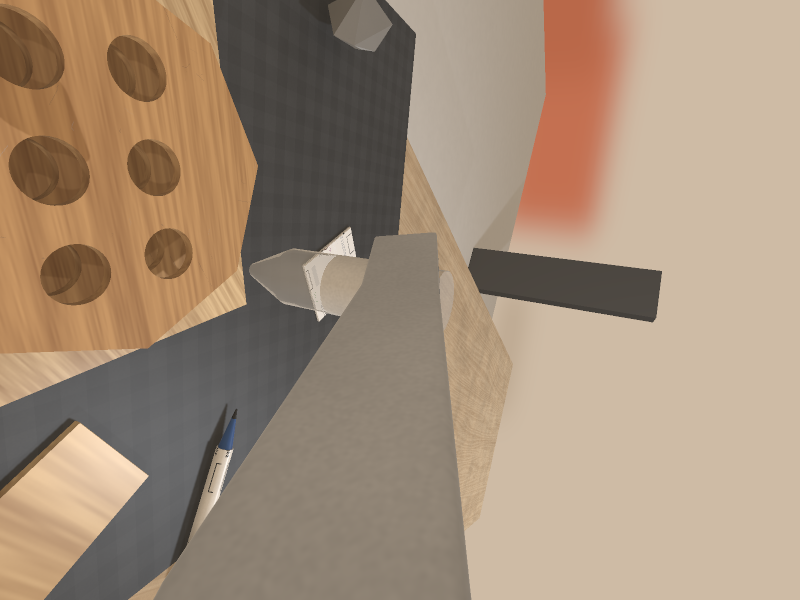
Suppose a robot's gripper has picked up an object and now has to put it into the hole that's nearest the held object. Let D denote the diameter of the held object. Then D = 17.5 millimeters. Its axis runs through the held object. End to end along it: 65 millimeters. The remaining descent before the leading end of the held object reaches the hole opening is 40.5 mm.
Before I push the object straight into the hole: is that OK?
Yes. It's lined up and straight, so push it straight in.
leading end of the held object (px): [254, 269]
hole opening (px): [170, 253]
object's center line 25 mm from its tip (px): [316, 281]
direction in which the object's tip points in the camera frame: [-0.90, -0.16, 0.40]
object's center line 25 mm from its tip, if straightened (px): [316, 281]
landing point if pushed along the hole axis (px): [170, 254]
